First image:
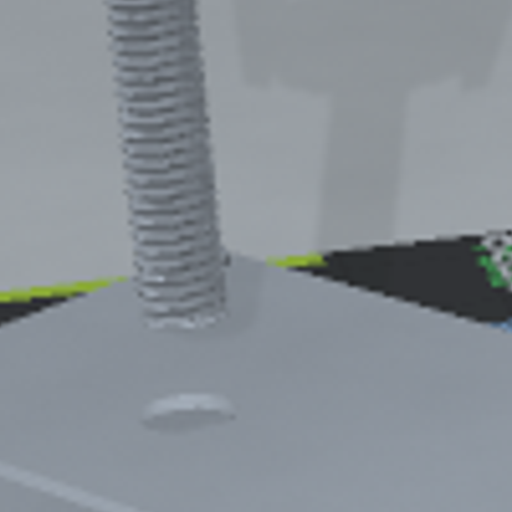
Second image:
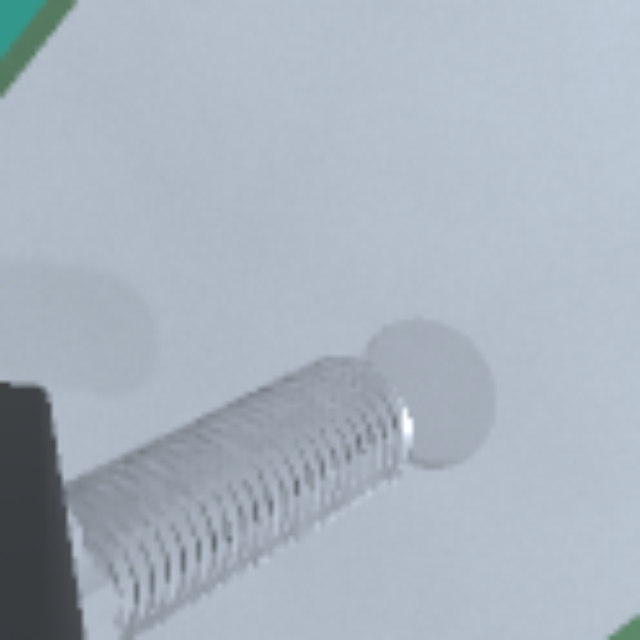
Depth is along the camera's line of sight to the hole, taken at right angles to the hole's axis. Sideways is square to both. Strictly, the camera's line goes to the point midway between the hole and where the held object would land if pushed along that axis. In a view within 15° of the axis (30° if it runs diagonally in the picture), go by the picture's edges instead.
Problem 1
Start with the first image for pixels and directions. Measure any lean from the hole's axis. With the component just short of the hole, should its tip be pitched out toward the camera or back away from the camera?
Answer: Back away from the camera

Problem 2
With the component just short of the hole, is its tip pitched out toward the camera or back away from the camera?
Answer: Out toward the camera

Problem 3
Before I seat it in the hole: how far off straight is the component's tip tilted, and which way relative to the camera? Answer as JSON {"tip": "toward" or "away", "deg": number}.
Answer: {"tip": "toward", "deg": 2}

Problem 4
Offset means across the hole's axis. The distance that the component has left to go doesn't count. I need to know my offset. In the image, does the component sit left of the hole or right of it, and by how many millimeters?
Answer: Right of it, 0.9 mm
